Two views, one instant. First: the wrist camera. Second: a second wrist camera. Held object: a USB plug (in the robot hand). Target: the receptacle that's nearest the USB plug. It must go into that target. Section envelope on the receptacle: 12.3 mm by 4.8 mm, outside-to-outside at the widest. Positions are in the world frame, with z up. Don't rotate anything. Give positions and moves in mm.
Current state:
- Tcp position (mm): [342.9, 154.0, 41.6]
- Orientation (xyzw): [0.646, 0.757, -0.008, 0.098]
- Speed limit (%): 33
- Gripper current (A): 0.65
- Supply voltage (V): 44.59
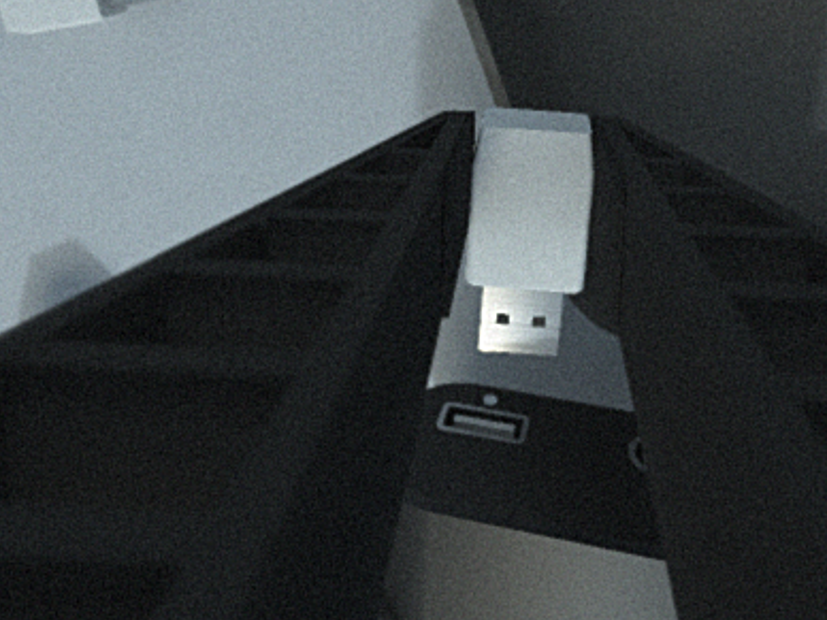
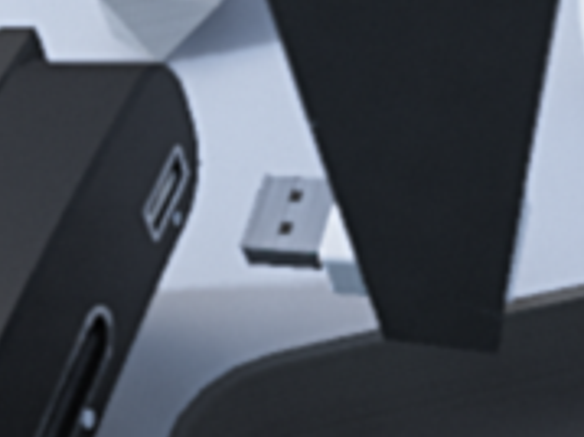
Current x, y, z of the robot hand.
[342.9, 154.0, 41.6]
